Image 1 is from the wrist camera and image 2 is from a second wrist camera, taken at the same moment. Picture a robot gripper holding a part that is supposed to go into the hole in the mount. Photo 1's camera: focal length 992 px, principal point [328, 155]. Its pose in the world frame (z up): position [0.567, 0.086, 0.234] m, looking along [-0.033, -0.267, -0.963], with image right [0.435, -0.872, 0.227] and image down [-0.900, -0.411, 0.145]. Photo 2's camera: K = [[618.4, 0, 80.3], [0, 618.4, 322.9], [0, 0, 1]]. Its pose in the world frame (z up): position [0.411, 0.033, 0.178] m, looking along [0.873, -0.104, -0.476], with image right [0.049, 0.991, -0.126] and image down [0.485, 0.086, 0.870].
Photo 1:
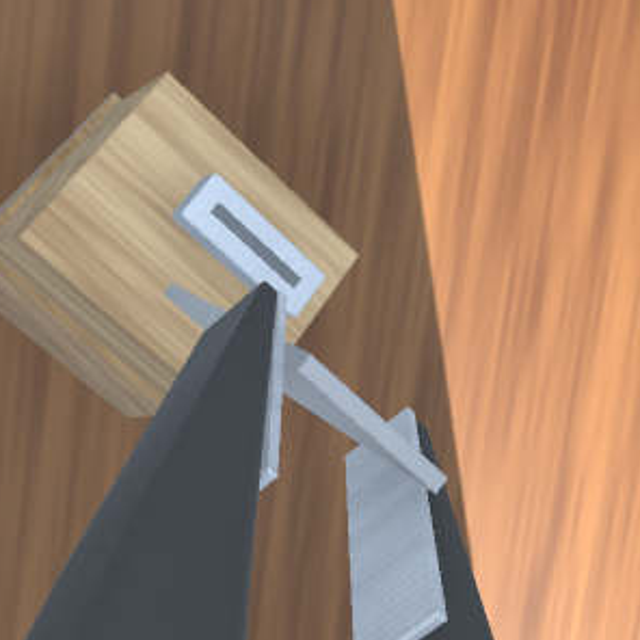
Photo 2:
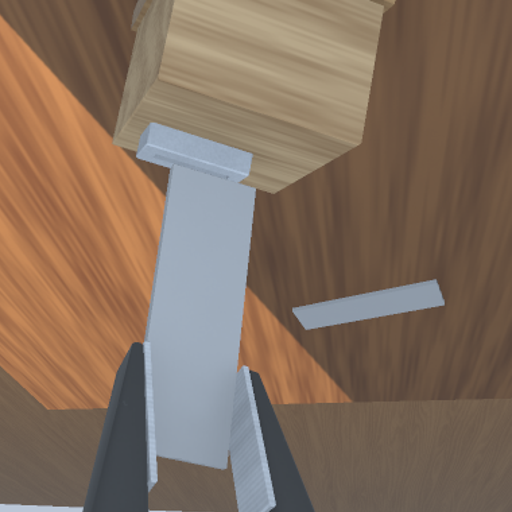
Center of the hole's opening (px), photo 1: [256, 246]
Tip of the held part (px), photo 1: [213, 329]
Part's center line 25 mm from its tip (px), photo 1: [256, 355]
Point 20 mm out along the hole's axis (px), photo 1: [304, 240]
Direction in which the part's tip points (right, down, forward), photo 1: [-0.36, 0.01, 0.93]
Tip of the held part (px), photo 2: [213, 177]
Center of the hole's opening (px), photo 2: [191, 167]
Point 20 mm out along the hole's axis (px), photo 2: [177, 236]
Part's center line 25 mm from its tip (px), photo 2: [201, 272]
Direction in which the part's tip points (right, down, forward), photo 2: [0.17, -0.94, 0.29]
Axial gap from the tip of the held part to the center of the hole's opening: 9.7 mm
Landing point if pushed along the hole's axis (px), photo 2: [220, 140]
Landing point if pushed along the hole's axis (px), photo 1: [194, 327]
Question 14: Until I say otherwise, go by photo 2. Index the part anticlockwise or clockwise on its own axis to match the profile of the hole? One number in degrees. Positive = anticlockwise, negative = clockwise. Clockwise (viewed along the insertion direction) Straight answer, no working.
0
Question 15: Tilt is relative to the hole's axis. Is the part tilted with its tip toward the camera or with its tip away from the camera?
It's tilted 9° with its tip away from the camera.
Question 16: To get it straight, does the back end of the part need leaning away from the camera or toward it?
Away from the camera
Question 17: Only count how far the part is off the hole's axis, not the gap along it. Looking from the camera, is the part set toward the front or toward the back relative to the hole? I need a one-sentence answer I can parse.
It is set toward the front.
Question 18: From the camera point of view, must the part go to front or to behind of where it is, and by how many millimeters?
To behind, 18.0 mm
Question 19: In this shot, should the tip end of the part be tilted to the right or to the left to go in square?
It should be tilted to the right.
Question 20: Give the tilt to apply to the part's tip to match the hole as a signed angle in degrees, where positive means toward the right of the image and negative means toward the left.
+3°
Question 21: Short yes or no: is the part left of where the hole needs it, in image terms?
No
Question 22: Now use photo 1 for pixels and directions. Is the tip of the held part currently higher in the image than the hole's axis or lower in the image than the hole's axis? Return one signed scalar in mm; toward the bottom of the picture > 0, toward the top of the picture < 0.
+14.4
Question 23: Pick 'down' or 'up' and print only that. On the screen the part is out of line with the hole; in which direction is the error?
down
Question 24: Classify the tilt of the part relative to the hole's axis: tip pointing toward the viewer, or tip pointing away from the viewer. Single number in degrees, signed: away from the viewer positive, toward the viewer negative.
+6
